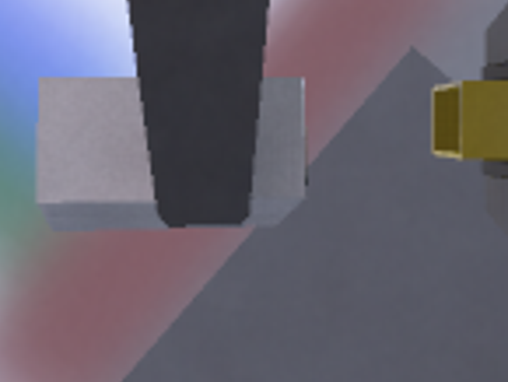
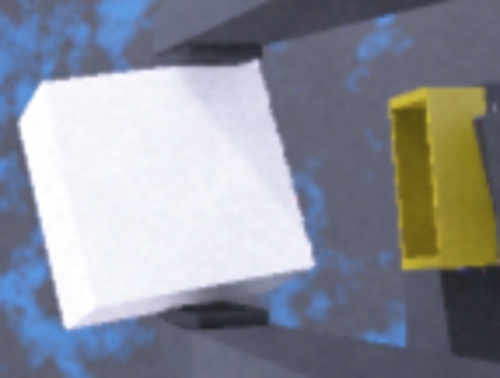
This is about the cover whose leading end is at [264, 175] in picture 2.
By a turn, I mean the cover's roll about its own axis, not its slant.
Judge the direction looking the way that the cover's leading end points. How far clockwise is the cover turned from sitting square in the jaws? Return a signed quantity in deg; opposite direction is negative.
-16.9
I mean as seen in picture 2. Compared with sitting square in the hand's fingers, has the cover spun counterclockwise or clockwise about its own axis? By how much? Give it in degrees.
counterclockwise, 16.9°
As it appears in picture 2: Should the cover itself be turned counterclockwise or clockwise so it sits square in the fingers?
clockwise
